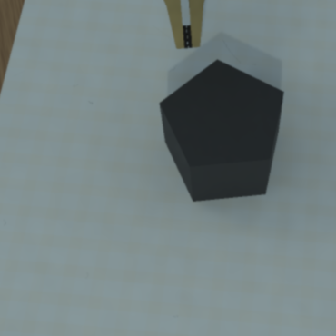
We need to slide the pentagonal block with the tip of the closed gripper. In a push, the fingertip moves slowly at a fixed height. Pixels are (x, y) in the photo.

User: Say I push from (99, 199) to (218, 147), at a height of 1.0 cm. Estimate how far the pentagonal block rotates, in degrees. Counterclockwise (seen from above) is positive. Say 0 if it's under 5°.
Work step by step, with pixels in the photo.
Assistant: In the photo, it goes mostly right.
The center of mass is at (224, 135). Projected to the push's height, it's at (224, 144).
The push's line passes through the center of mass.
Pushing right, through the center of mass, slides it with almost no turn.
Answer: 0
